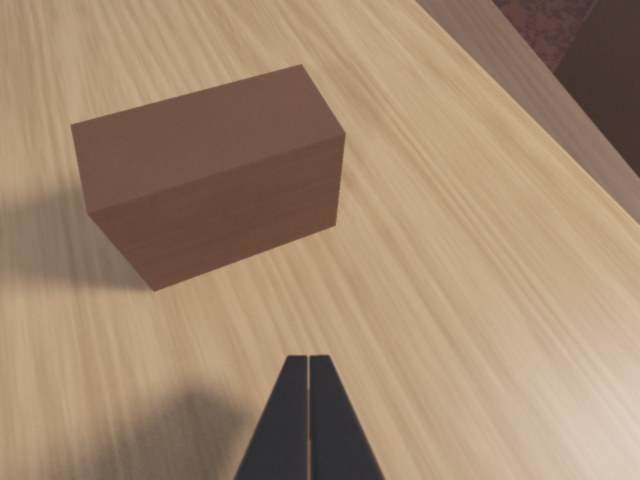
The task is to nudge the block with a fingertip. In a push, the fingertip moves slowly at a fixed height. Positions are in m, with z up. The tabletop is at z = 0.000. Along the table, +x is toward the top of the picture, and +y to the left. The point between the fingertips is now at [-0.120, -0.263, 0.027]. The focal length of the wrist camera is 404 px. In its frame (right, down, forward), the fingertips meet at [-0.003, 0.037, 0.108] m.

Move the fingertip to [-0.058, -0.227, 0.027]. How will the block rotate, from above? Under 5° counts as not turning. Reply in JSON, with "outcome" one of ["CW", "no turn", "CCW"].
{"outcome": "CW"}
